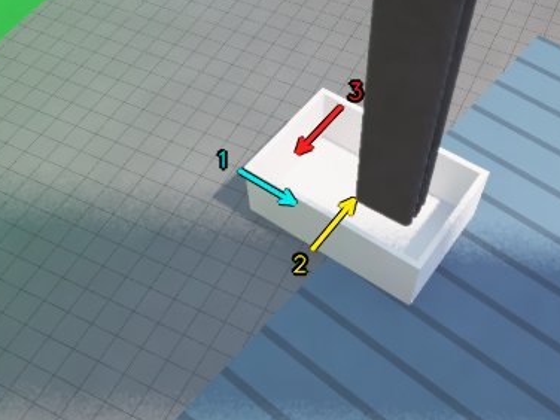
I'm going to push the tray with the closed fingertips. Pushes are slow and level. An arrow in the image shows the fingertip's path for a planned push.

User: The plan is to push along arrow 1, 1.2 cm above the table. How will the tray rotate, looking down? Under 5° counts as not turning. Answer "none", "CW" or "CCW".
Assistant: CCW
